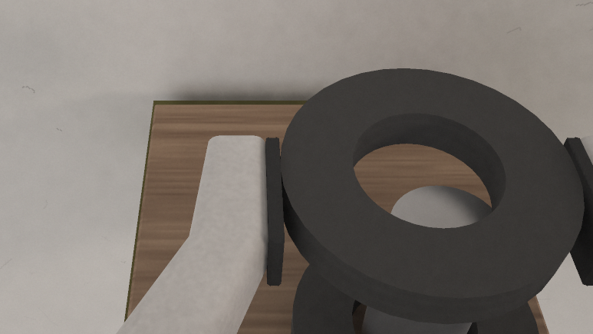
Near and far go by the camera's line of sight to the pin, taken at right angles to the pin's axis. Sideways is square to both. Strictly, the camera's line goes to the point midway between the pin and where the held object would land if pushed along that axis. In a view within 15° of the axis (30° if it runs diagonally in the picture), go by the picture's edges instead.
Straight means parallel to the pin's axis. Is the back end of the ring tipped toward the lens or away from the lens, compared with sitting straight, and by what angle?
Toward the lens, 1.5°

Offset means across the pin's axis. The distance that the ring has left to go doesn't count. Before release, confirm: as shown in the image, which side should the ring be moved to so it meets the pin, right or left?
Right

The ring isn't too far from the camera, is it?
Yes, it is.

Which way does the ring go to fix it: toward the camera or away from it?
Toward the camera, 3.5 mm.
